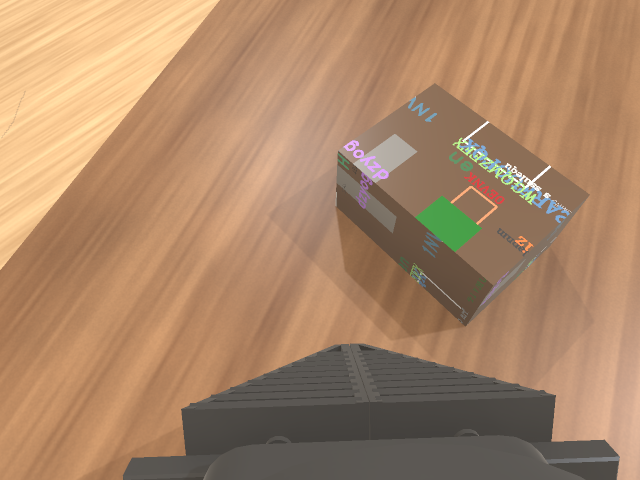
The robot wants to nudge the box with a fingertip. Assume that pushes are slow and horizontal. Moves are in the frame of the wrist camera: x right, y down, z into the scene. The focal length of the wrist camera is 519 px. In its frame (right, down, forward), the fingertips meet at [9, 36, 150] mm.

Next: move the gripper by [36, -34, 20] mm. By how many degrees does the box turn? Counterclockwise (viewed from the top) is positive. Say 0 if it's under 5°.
25
